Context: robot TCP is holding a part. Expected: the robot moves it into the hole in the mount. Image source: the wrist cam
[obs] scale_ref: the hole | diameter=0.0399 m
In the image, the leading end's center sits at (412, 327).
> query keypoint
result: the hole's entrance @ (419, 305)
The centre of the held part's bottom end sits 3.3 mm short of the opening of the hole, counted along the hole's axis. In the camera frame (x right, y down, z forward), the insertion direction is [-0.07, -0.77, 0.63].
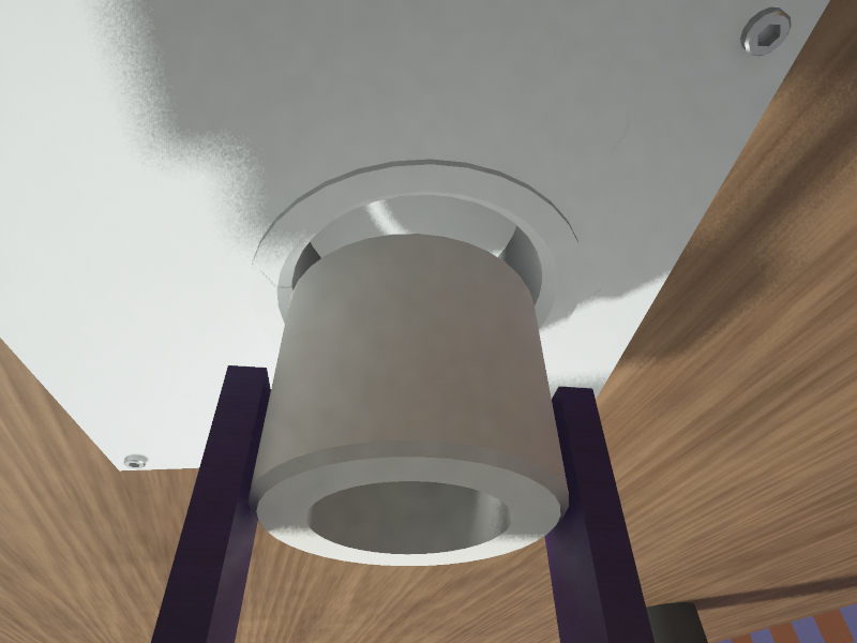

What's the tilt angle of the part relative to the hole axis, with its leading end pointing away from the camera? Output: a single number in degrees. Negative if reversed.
0.4
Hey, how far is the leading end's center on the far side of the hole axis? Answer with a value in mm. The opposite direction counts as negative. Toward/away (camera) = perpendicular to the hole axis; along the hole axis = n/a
1
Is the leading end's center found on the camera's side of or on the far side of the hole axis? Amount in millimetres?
far side, 1 mm
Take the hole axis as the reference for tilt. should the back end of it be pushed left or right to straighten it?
right
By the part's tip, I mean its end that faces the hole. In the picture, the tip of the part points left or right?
right
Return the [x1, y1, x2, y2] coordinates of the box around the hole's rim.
[290, 205, 544, 376]
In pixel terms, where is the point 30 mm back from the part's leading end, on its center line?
(409, 518)
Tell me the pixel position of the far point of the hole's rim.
(423, 375)
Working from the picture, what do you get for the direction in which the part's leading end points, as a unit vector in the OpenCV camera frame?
[-0.01, -0.77, 0.63]
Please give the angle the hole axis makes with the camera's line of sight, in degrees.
48.7°
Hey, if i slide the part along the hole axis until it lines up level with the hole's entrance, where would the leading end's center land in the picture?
(411, 311)
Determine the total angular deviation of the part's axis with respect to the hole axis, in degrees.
3.4°
